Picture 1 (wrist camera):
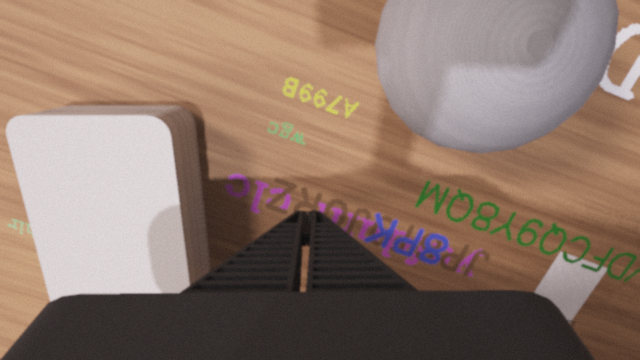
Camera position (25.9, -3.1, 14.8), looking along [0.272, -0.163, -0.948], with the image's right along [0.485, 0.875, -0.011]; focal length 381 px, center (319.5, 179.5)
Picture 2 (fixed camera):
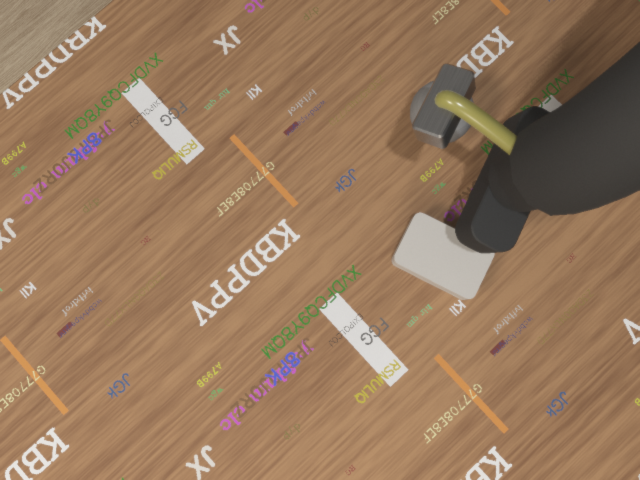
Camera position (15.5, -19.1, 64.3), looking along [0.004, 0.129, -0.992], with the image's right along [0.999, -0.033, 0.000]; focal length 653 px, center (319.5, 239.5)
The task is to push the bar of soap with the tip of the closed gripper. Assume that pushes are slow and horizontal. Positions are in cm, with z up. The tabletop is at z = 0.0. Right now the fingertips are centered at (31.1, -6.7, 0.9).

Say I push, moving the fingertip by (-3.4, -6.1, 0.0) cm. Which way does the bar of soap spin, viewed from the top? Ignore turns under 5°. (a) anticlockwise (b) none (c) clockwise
b

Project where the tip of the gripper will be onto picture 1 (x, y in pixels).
(134, 214)

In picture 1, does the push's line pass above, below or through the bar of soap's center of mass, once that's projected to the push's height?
Through it
